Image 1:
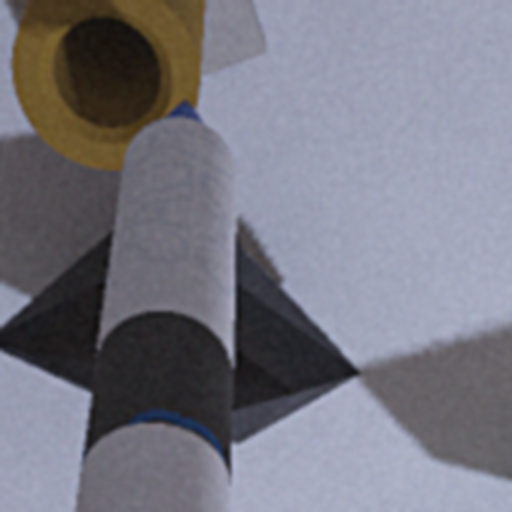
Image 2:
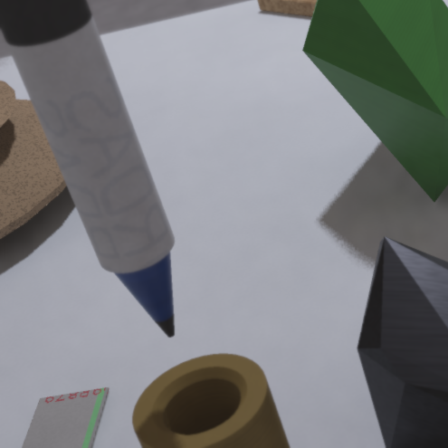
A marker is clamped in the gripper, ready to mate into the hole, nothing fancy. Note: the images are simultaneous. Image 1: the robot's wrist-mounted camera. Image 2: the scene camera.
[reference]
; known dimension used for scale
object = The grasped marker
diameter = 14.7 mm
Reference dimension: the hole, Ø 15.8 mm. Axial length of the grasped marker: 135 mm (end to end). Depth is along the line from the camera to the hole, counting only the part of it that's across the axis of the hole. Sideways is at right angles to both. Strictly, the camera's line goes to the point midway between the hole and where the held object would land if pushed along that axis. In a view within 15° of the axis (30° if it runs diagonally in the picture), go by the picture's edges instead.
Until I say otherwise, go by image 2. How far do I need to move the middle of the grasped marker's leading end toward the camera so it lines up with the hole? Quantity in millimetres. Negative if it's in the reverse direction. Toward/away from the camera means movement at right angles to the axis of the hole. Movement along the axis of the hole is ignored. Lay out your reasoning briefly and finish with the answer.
Image 2: leading end at (171, 335), hole at (199, 399)
Image 1: leading end at (185, 104), hole at (106, 78)
Let g be the gap along the axis, d the offset away from image 2's camera, and s the offset to the right in image 2
s ≈ -0.5 mm
In image 2 it looks 14.3 mm out along the axis: 0.78 g + 0.63 d = 14.3
In image 1 it looks 11.4 mm across the axis (right is positive): 0.98 d + 0.22 s = 11.4
Solving: g = 8.8 mm, d = 11.7 mm
So: 11.7
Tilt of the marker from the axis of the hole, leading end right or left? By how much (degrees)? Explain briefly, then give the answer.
Leading end at (171, 335)
50 mm back along its center line: (86, 122)
If it were straight, that would be at (86, 122)
The difference has a component of 0.0 px left
At about 5.82 px/mm, that's 0.0 / 5.82 = 0.0 mm
Its tail end leans asin(0.0 / 50) = 0° that way
So: 0 degrees
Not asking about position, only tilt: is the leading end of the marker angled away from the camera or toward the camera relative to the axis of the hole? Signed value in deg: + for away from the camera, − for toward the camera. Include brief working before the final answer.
If it were straight, the marker would be seen about 55° from end-on
It's seen about 55° from end-on
Its tail end leans 55 - 55 = 0°
So: 0
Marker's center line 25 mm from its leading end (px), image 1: (179, 185)
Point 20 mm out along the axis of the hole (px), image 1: (95, 138)
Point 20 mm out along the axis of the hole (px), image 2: (169, 322)
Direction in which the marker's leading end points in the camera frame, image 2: [0.17, 0.82, 0.54]
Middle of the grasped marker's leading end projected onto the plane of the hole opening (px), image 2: (184, 367)
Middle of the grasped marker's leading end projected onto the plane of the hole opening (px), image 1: (187, 78)
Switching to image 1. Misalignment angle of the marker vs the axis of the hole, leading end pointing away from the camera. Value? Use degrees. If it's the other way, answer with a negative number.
0
